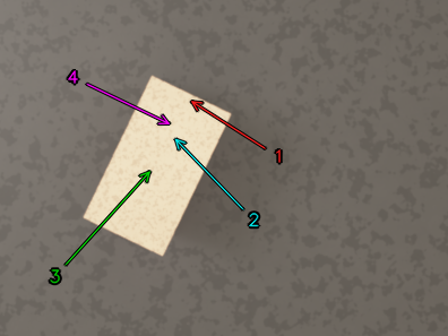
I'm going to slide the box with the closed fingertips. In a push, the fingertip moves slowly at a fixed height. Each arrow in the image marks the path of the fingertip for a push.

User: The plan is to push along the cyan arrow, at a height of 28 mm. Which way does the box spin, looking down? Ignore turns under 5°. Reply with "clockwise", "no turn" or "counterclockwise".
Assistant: counterclockwise
